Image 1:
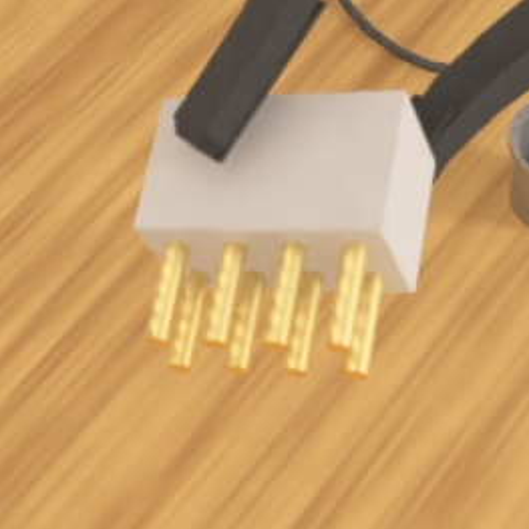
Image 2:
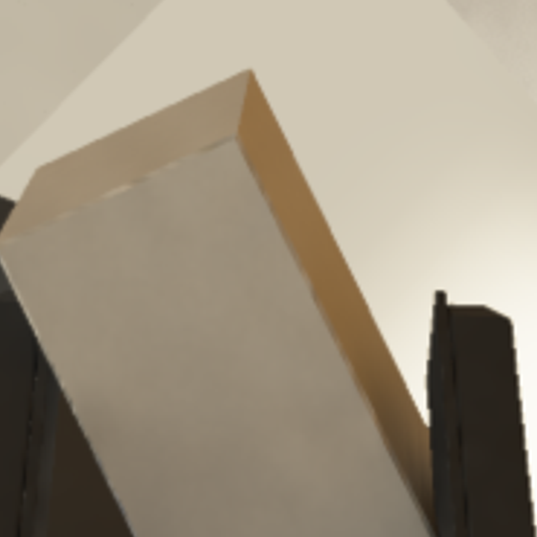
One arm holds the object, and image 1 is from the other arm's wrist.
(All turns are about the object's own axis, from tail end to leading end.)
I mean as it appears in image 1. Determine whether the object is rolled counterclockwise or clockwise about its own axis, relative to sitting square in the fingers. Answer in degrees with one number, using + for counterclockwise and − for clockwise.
-27
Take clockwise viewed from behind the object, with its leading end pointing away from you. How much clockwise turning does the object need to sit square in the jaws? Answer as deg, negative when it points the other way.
27
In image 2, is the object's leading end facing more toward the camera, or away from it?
Away
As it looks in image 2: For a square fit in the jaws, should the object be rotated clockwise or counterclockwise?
Clockwise
